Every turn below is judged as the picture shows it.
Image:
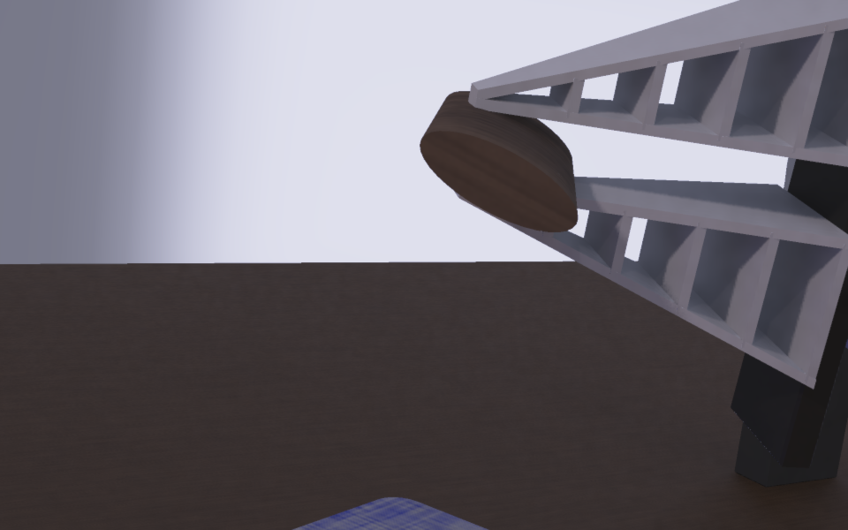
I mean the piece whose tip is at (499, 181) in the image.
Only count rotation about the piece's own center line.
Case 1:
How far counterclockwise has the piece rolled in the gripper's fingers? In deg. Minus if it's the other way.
-18

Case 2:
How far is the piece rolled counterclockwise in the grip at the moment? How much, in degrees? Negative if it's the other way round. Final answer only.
-18
